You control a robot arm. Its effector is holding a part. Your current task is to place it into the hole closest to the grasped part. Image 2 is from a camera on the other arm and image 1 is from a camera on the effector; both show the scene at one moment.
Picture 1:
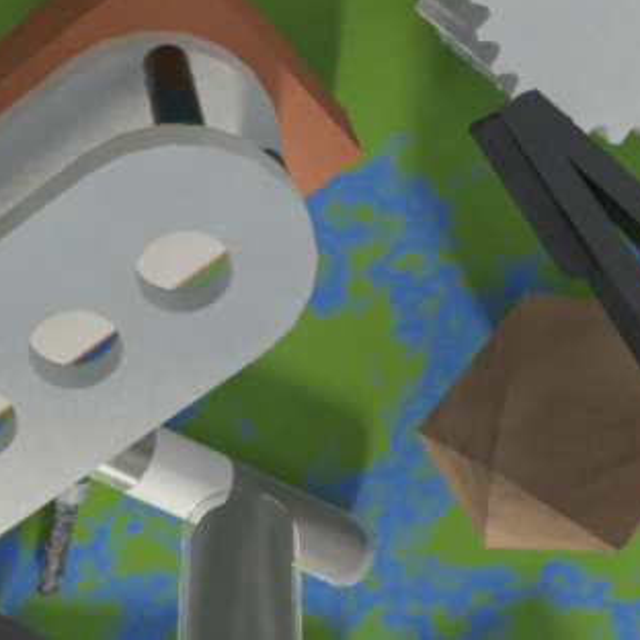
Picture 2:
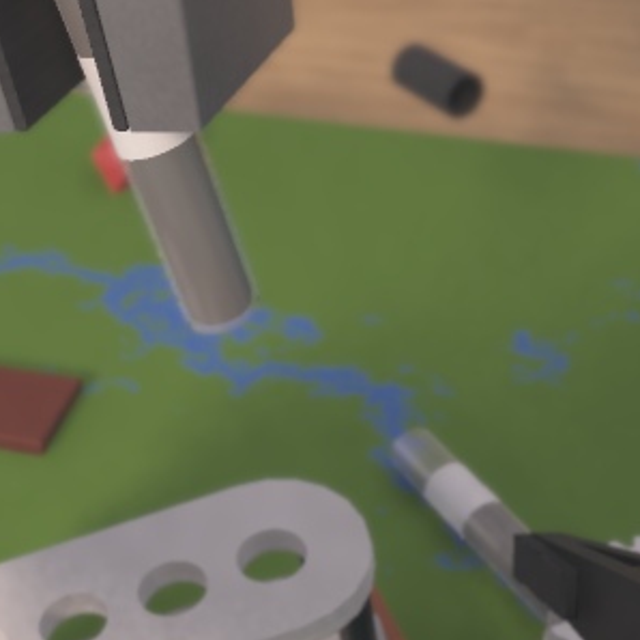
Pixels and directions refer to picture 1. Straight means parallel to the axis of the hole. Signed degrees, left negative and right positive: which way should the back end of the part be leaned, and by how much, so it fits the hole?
+8°
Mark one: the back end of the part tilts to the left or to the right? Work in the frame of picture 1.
left
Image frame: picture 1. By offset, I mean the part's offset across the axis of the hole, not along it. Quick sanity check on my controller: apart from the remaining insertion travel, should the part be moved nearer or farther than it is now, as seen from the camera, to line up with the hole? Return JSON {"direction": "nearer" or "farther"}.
{"direction": "farther"}
